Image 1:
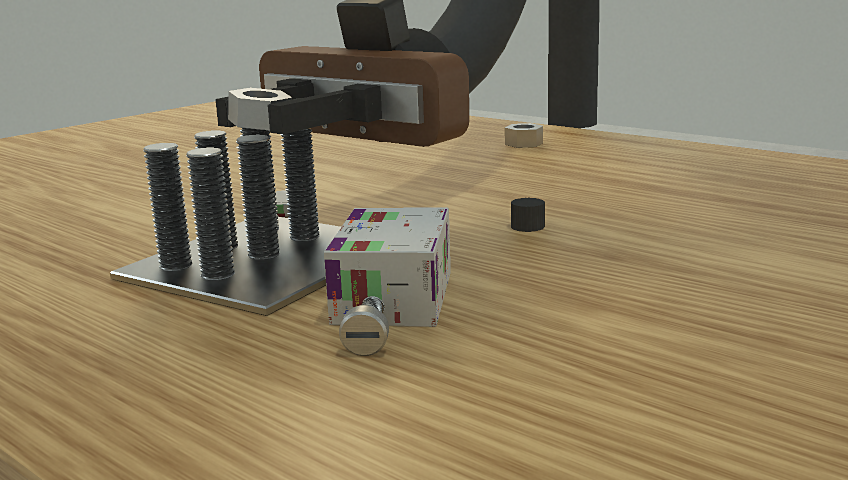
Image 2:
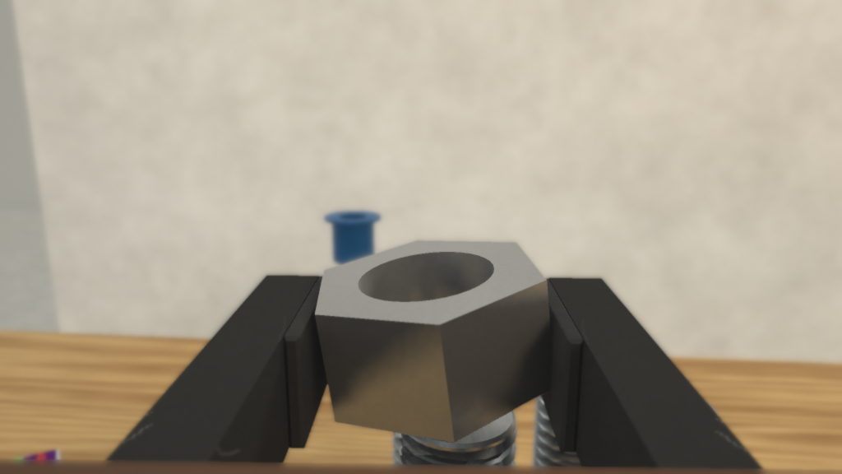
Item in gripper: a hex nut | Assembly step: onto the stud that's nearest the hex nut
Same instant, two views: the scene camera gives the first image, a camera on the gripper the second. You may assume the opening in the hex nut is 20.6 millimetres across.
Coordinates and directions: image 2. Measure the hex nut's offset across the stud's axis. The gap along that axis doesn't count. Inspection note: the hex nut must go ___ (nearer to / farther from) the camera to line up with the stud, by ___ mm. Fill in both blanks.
Farther from, 3.5 mm
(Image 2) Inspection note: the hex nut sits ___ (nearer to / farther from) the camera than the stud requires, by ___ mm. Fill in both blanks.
Nearer to, 3.5 mm
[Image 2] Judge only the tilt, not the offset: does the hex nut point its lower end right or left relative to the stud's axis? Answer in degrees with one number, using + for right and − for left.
7
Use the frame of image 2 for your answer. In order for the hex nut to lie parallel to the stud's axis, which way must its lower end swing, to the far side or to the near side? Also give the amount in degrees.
3 degrees to the near side
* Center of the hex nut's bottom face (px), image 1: (259, 122)
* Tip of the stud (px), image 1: (252, 137)
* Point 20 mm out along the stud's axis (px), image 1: (249, 103)
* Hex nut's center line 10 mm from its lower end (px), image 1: (260, 106)
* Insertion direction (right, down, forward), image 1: [0.04, 0.95, 0.31]
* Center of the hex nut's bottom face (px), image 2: (439, 374)
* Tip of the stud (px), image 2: (458, 412)
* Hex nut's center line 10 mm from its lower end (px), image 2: (431, 317)
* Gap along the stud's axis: 0.85 cm
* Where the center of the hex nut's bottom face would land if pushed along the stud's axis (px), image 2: (438, 423)
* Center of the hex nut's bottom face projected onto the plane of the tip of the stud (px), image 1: (260, 137)
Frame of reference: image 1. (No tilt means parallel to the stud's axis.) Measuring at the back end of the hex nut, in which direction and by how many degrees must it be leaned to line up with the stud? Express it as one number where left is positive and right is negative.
+7°
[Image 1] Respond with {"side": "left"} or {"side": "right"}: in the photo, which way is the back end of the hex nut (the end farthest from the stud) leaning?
{"side": "right"}
